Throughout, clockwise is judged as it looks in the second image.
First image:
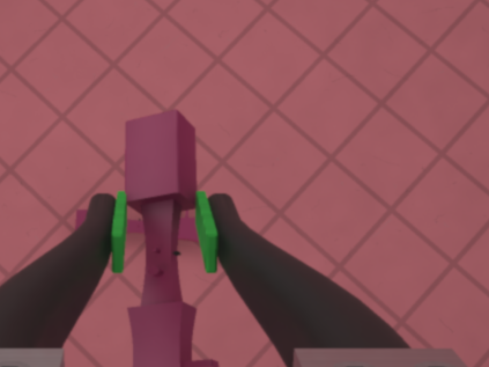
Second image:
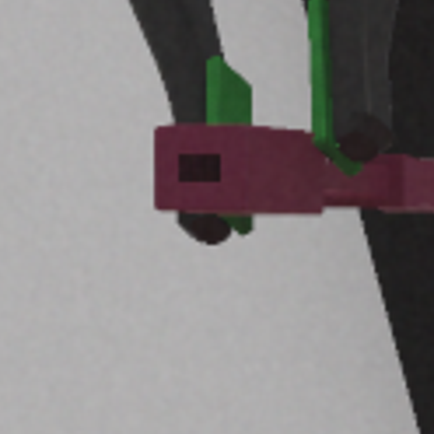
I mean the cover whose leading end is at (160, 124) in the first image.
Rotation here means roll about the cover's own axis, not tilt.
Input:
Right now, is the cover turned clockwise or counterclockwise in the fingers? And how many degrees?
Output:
27° clockwise
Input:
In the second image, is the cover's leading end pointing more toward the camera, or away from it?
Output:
toward
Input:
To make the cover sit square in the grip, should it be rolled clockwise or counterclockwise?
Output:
counterclockwise
